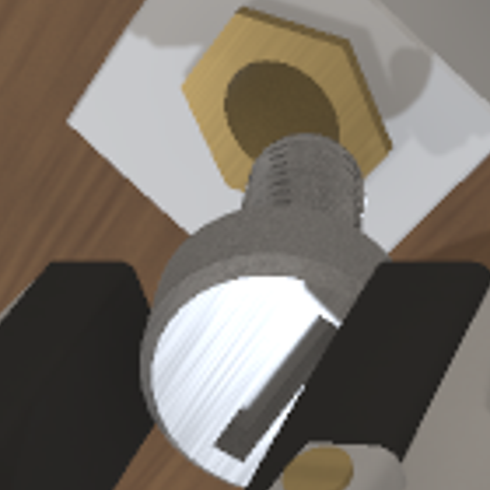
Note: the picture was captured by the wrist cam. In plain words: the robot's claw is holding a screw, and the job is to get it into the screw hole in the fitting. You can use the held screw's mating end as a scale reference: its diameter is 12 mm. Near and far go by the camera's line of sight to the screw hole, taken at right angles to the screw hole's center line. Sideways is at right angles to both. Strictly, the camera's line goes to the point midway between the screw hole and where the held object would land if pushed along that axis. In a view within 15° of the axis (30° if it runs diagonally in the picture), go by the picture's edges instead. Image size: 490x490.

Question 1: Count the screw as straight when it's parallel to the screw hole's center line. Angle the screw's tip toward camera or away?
toward
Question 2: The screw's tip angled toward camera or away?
away
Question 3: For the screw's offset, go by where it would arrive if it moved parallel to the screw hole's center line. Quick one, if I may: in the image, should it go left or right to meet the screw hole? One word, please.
left
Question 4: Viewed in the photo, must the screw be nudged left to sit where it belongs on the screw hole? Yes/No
Yes
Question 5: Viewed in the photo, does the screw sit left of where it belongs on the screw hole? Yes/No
No
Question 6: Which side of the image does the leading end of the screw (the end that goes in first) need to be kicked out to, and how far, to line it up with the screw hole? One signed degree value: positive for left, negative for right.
-12°
